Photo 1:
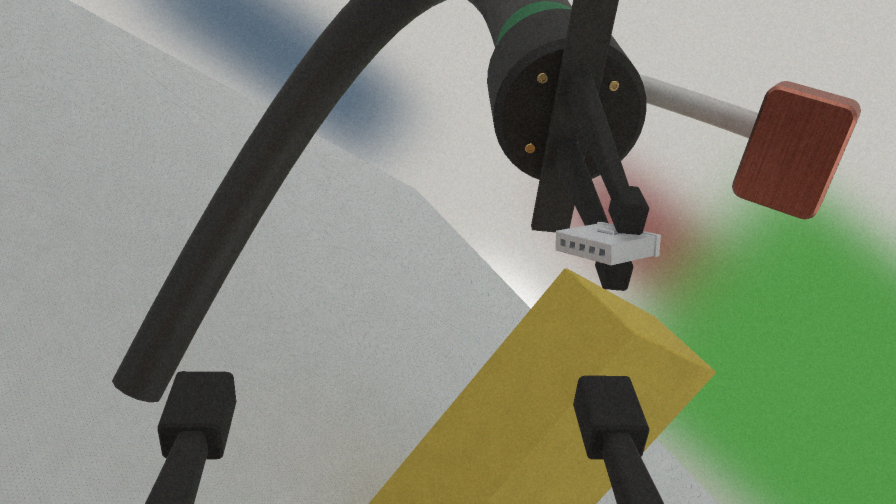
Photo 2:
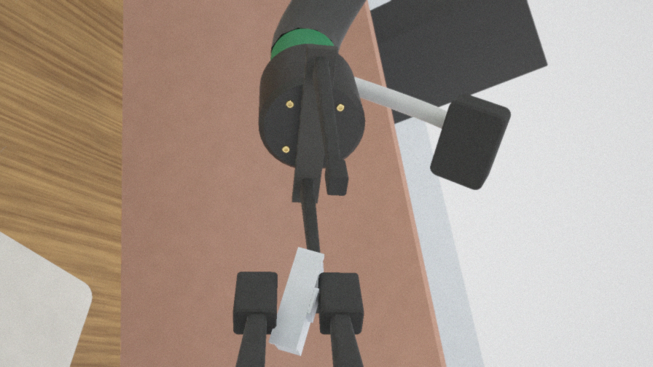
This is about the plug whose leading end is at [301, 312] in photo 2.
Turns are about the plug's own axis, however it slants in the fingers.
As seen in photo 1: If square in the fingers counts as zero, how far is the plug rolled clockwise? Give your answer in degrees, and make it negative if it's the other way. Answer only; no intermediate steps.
-16
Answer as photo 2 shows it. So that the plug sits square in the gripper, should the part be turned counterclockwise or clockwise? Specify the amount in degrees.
Counterclockwise, 16°
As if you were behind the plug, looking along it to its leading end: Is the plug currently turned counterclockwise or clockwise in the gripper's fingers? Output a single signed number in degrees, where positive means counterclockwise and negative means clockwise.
-16
